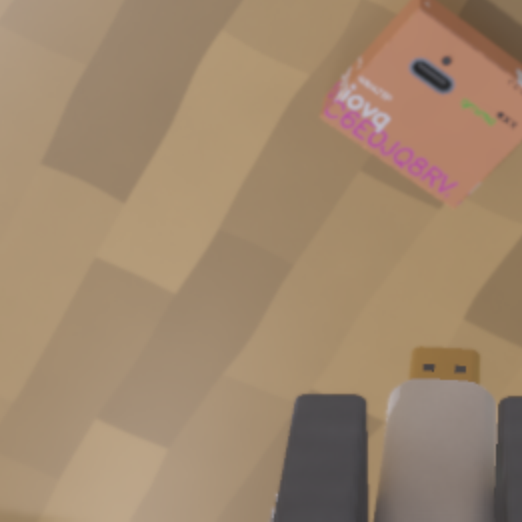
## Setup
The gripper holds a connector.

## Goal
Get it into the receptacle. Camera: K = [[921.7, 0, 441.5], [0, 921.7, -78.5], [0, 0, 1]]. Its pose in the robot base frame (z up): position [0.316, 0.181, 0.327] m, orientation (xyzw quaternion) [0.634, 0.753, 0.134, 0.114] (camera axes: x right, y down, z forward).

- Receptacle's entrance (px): (432, 76)
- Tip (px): (445, 354)
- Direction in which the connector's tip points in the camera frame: [0.05, -0.35, 0.93]
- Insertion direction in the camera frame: [0.00, -0.35, 0.94]
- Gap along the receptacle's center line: 71.7 mm
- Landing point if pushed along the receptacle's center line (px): (445, 60)
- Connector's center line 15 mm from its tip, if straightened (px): (446, 467)
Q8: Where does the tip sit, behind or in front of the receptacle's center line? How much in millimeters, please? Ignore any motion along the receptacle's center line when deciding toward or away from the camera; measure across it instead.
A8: 3.3 mm in front
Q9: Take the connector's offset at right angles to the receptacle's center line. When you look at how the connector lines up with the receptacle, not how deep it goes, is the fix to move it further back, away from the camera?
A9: Yes
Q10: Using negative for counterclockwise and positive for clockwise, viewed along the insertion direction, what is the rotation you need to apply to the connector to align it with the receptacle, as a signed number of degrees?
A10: +38.6°
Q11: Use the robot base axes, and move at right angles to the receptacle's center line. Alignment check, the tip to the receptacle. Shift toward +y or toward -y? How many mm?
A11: 1.9 mm -y
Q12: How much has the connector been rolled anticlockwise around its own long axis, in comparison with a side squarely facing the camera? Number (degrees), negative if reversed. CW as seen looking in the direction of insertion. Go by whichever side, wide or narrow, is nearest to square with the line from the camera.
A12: 1.9
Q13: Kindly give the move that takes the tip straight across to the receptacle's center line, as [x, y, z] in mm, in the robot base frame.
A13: [3.7, -1.9, 0.0]
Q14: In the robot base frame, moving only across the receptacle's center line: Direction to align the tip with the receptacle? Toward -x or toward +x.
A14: +x
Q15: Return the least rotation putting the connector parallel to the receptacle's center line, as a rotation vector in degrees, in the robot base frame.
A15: [-3, -1, 0]
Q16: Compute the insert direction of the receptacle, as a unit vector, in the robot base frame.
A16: [0.00, 0.00, -1.00]
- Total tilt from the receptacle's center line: 3.0°
